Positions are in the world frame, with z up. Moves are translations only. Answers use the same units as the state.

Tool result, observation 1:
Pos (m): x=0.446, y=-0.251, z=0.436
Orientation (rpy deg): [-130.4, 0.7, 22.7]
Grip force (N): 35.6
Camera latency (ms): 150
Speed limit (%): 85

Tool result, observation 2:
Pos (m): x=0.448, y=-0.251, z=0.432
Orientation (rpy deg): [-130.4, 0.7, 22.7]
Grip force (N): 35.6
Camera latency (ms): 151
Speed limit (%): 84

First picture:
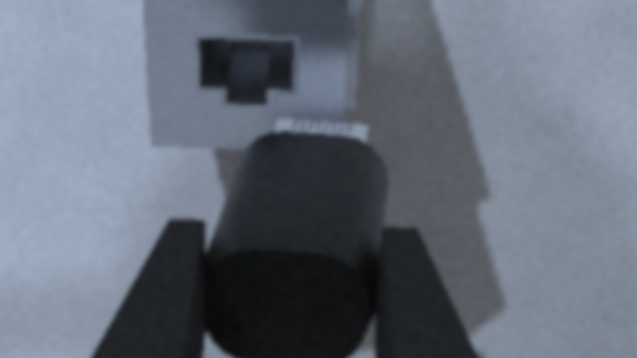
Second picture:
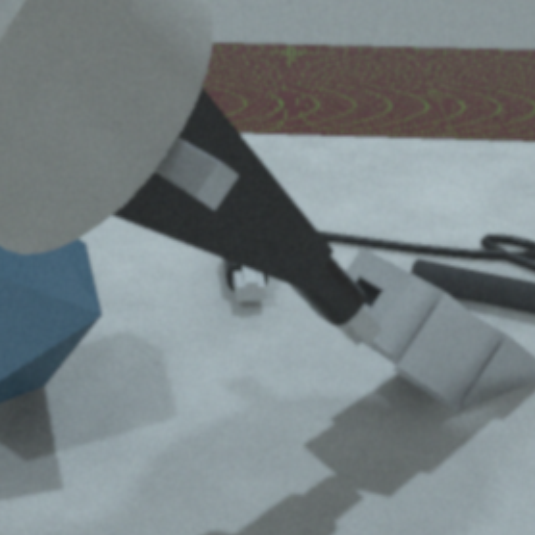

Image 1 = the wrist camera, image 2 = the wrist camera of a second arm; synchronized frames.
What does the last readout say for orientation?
[-130.4, 0.7, 22.7]
